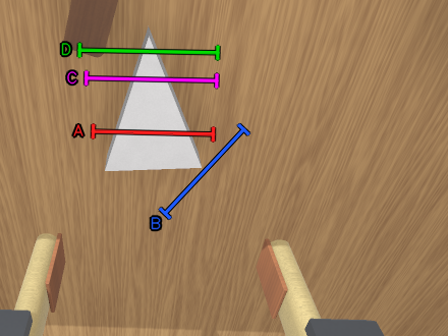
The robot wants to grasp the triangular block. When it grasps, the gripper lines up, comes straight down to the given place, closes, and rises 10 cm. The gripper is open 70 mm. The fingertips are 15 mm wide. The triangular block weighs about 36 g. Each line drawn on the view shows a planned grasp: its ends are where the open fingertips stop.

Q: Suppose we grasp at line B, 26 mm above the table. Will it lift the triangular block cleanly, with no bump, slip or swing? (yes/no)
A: no
